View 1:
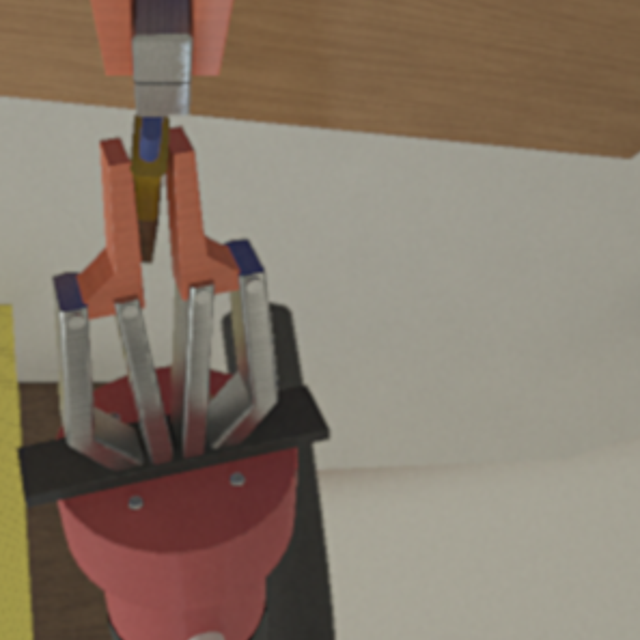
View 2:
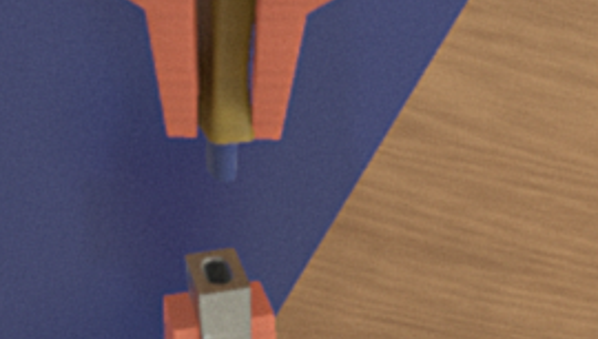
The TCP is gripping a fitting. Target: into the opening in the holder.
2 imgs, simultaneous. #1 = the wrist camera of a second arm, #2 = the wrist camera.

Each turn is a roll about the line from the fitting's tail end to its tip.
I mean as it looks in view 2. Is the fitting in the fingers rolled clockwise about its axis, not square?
no
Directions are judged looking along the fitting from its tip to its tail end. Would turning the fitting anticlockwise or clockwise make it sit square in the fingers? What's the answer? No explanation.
anticlockwise
